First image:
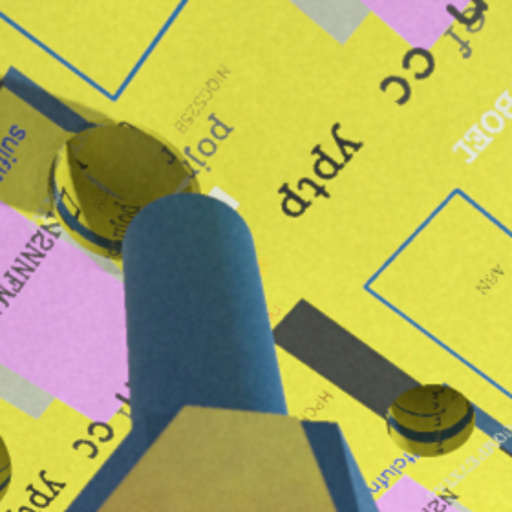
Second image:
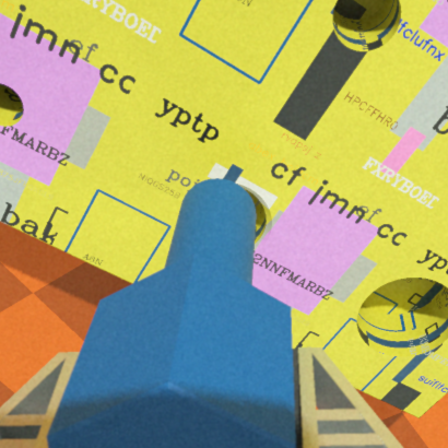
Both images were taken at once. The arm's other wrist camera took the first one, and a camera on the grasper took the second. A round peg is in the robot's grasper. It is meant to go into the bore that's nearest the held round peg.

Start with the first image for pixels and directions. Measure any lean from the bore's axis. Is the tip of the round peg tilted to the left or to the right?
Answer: The tip is tilted to the left.
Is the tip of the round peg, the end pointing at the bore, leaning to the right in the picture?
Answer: No
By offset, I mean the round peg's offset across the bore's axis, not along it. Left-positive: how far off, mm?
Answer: -9.8 mm
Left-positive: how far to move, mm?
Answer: 9.8 mm
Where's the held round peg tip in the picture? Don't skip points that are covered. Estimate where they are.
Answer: [188, 246]
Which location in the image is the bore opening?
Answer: [119, 200]
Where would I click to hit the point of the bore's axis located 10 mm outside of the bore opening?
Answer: [108, 237]
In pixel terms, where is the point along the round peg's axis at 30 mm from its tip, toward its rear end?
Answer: [205, 382]
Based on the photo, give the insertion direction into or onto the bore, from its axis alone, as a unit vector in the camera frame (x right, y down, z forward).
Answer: [0.01, -0.68, 0.73]
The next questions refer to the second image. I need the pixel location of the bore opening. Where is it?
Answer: [226, 223]
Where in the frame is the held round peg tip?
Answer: [218, 211]
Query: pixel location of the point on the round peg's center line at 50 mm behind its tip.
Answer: [199, 328]
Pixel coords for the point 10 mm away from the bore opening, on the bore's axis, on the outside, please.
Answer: [224, 246]
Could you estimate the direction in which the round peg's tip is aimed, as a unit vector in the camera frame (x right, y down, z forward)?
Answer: [0.02, -0.56, 0.83]
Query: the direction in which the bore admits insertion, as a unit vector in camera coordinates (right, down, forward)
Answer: [0.01, -0.68, 0.73]
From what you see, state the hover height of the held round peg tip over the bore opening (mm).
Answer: 11.3 mm
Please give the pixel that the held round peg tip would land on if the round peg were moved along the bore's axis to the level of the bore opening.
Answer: [220, 185]
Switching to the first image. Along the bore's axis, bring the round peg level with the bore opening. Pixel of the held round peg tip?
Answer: [196, 204]
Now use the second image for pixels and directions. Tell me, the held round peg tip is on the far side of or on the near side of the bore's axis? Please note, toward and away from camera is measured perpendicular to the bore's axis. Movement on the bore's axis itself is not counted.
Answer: Near side
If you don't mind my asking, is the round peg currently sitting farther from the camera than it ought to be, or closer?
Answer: closer
